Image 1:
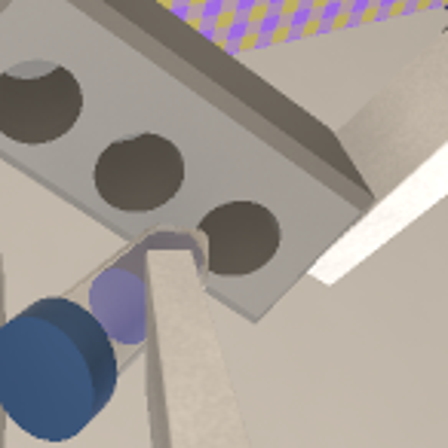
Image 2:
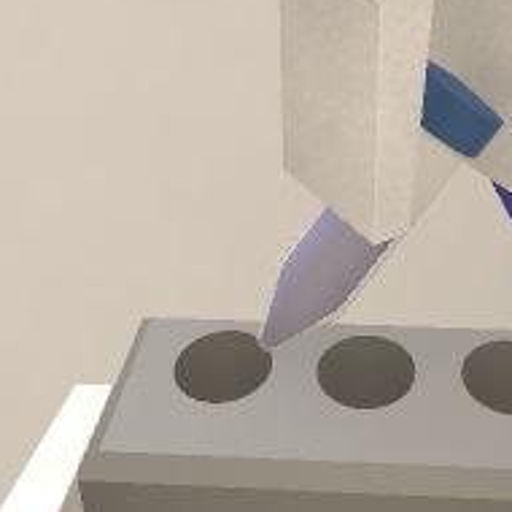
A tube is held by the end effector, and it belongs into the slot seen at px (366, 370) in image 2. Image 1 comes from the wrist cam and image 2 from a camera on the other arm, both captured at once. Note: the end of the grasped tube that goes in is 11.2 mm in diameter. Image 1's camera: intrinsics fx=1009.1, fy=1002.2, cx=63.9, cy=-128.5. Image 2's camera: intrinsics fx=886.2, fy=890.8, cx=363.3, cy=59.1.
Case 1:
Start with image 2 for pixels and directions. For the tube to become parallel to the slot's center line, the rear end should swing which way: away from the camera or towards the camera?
towards

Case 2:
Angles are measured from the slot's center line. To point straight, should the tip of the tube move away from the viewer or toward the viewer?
away

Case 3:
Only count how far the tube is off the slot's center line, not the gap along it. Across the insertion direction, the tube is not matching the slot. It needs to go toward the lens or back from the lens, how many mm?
Toward the lens, 4.8 mm.

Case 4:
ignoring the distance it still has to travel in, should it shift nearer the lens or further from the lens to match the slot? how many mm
nearer the lens, 4.8 mm

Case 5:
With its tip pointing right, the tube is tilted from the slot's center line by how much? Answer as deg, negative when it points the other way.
-37

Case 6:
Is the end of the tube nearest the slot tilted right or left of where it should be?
left
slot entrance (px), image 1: (139, 173)
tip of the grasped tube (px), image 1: (199, 239)
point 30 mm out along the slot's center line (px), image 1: (180, 320)
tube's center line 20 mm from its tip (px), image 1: (137, 292)
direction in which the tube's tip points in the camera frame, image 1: [0.51, -0.03, 0.86]
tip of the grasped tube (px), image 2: (265, 345)
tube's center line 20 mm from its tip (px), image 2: (351, 233)
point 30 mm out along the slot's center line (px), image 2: (363, 176)
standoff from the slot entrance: 1.0 mm
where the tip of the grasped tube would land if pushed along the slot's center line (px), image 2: (266, 350)
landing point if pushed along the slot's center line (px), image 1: (197, 235)
